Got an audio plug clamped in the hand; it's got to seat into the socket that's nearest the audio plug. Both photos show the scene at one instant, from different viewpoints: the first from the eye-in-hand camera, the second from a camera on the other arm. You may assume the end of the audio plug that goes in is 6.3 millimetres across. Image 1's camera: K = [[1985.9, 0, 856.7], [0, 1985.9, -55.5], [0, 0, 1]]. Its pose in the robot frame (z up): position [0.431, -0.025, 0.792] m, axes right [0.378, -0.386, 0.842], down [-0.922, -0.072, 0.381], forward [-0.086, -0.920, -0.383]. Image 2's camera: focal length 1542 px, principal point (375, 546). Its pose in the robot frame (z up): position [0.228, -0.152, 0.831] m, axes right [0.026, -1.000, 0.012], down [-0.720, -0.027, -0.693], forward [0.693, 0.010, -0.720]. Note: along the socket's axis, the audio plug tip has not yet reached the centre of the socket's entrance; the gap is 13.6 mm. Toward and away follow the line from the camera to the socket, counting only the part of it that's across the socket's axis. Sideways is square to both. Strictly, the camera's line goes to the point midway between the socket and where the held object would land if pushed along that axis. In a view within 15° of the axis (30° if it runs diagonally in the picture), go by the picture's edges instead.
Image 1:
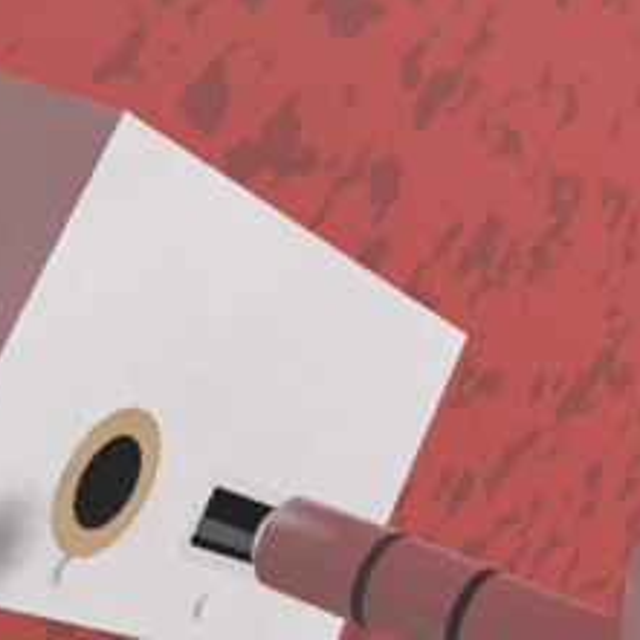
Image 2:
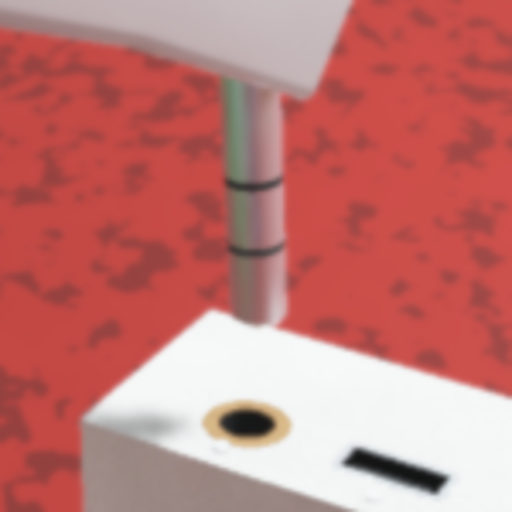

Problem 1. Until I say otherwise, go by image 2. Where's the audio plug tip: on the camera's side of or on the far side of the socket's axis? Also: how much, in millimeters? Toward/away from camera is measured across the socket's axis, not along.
far side, 0.4 mm
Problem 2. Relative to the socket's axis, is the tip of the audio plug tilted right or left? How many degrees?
right, 4°
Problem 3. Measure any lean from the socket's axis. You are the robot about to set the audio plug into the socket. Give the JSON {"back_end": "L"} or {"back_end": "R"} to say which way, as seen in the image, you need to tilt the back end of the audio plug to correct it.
{"back_end": "R"}
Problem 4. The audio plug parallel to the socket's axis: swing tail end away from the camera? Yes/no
no
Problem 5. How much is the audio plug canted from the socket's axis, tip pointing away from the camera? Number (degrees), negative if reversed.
-2
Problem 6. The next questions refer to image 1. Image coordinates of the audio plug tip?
(275, 536)
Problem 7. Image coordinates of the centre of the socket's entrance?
(107, 482)
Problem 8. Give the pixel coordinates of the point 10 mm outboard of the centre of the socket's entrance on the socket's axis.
(224, 528)
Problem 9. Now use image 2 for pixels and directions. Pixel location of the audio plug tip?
(258, 320)
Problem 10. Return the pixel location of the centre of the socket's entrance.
(247, 423)
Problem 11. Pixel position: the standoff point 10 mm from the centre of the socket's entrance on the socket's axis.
(250, 349)
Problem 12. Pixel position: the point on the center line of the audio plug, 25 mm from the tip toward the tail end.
(249, 102)
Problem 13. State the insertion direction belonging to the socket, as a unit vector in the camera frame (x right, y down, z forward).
[-0.09, 0.80, 0.59]
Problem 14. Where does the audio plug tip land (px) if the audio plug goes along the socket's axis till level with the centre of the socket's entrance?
(253, 422)
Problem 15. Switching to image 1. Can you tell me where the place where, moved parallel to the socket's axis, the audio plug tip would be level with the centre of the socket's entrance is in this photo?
(116, 474)
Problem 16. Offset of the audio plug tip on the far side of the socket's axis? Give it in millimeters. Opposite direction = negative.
0.5
